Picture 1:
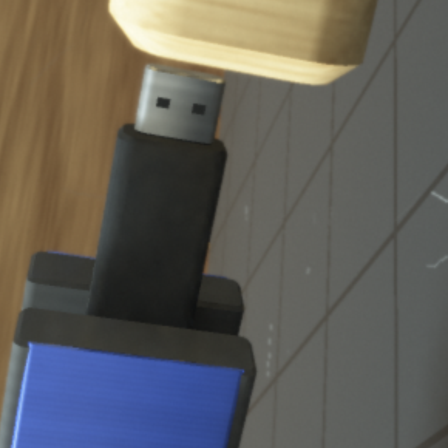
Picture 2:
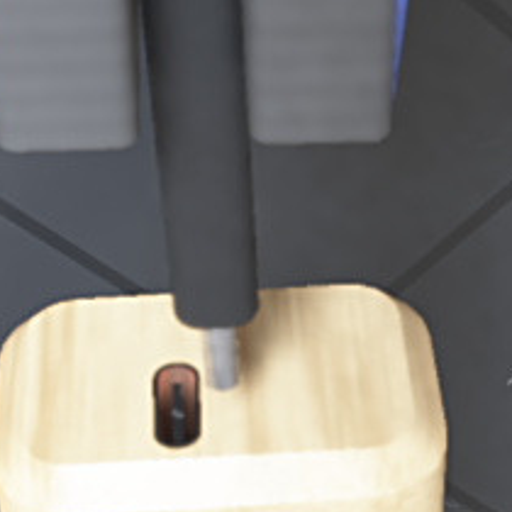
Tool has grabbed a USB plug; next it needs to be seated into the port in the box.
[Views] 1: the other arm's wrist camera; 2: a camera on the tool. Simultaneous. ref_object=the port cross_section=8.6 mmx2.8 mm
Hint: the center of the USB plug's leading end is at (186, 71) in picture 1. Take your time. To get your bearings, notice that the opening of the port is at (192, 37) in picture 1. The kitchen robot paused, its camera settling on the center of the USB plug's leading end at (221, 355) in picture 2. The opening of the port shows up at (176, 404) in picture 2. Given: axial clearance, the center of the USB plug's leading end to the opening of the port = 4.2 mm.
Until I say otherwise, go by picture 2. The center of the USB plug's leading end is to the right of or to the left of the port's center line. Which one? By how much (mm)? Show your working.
Tip at (221, 355), port at (176, 404)
Gap along the axis ≈ 4.2 mm
Pushed straight in, it lands at (224, 398)
Its miss has a component of 47.5 px to the right
Scale that way ≈ 13.54 px/mm
Offset = 47.5 / 13.54 = 3.5 mm
Answer: 3.5 mm right
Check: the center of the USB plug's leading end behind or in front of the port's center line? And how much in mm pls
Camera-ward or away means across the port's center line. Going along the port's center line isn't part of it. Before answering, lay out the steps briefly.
Picture 2: tip at (221, 355), port at (176, 404)
Picture 1: tip at (186, 71), port at (192, 37)
Let g be the gap along the axis, d the offset away from picture 2's camera, and s the offset to the right in picture 2
s ≈ 3.5 mm
In picture 2 it looks 3.3 mm out along the axis: 0.73 g + 0.68 d - 0.01 s = 3.3
In picture 1 it looks 0.1 mm across the axis (right is positive): 1.0 d - 0.06 s = 0.1
Solving: g = 4.3 mm, d = 0.3 mm
Answer: 0.3 mm behind
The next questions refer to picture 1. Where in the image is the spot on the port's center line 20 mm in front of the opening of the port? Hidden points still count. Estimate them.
(155, 226)
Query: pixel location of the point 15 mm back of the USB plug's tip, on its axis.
(160, 209)
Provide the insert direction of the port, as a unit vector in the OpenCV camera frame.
[0.22, -0.93, -0.30]
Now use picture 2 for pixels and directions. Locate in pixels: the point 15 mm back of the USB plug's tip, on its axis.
(207, 184)
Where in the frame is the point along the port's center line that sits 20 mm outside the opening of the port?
(155, 181)
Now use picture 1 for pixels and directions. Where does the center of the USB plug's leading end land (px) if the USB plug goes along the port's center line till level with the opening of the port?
(194, 31)
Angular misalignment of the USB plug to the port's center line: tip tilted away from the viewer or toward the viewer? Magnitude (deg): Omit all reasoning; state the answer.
0°
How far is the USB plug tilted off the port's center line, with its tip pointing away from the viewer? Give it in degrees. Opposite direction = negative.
0
